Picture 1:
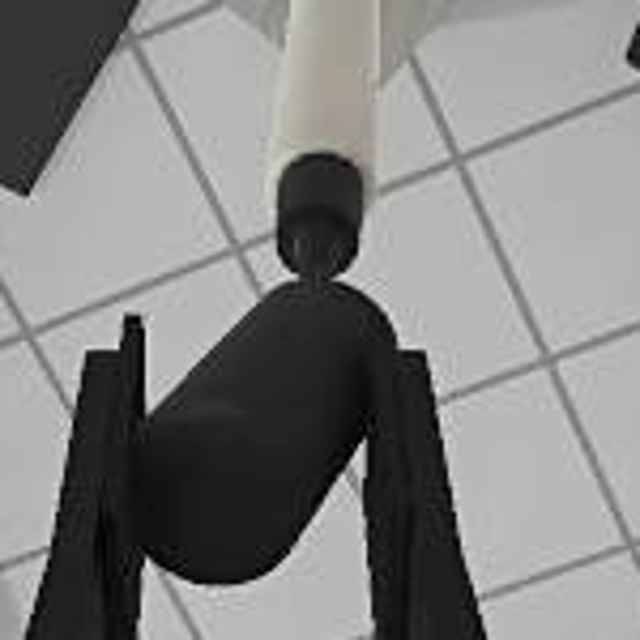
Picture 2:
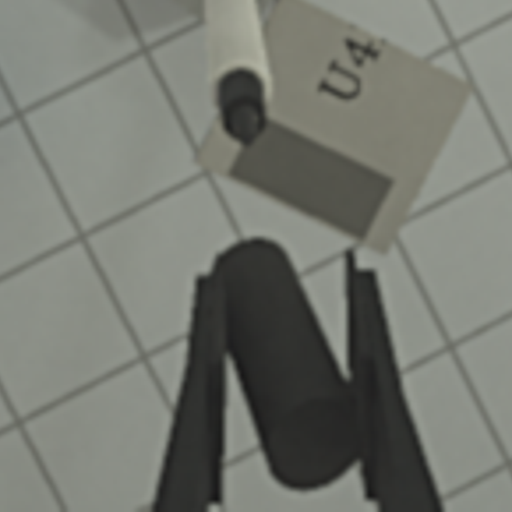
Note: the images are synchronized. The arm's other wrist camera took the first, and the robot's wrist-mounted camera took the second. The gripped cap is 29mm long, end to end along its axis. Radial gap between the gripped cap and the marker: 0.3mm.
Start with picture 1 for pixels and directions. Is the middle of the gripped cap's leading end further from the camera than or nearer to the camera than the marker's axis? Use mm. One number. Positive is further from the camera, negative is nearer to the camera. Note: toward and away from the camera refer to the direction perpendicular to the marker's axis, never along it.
-6.6
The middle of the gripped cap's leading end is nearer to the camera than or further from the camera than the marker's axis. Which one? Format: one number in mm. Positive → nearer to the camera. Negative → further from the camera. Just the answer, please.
6.6
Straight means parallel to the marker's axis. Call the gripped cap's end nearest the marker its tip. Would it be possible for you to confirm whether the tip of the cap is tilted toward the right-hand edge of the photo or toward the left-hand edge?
It is tilted toward the right-hand edge.
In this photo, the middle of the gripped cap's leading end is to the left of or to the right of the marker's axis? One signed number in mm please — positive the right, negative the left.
0.9
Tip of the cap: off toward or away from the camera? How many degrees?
Away, 8°
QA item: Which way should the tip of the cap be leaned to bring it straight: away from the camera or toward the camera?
The tip should be leaned 8° toward the camera.
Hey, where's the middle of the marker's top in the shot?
(314, 277)
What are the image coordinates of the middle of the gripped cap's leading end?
(320, 354)
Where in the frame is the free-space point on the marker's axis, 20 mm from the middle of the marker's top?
(306, 383)
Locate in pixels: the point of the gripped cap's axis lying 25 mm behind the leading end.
(226, 472)
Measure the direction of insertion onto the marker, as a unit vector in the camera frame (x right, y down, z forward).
[0.06, -0.42, 0.91]
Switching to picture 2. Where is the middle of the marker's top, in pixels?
(246, 138)
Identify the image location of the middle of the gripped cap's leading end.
(249, 276)
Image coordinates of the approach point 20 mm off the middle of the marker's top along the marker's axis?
(253, 198)
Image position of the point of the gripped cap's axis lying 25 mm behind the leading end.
(306, 417)
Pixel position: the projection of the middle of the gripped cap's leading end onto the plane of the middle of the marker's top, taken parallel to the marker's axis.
(239, 180)
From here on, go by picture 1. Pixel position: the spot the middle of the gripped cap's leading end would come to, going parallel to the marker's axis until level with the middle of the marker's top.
(330, 207)
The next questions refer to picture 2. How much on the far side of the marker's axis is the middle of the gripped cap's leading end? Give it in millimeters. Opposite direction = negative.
6.5
